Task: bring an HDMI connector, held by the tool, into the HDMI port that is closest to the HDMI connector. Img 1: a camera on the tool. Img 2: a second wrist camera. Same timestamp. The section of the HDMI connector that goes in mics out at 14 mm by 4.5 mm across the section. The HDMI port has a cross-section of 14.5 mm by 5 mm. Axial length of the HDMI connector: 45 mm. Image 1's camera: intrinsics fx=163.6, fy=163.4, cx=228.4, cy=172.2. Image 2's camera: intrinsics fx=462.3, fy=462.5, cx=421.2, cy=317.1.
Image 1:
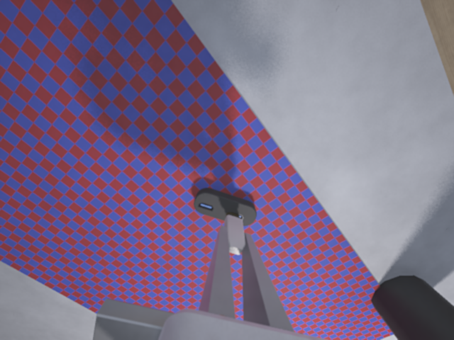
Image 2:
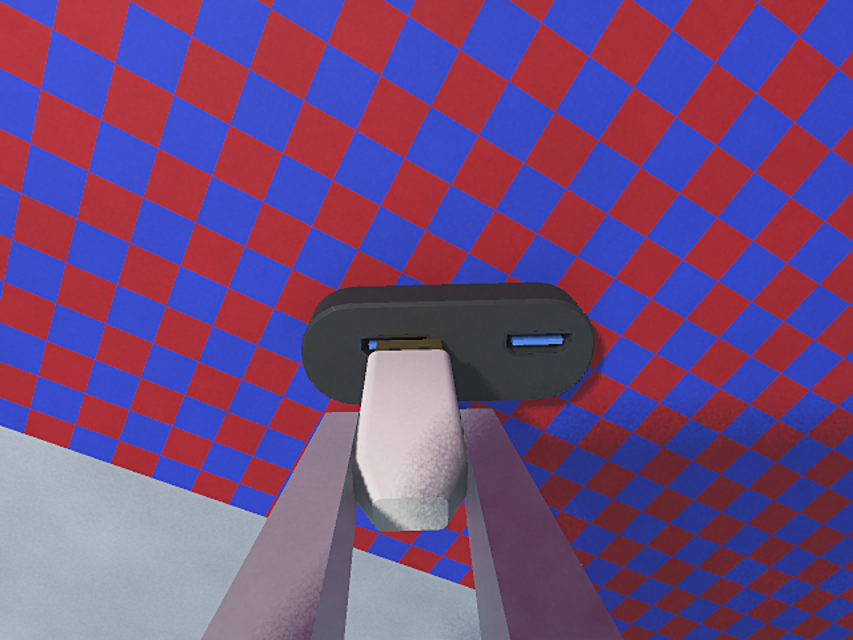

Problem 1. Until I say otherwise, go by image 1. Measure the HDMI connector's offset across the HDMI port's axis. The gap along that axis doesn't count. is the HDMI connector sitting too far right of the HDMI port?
no

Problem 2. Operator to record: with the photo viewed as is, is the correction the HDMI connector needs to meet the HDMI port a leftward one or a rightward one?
Rightward

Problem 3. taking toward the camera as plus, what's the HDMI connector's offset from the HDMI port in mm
+2 mm
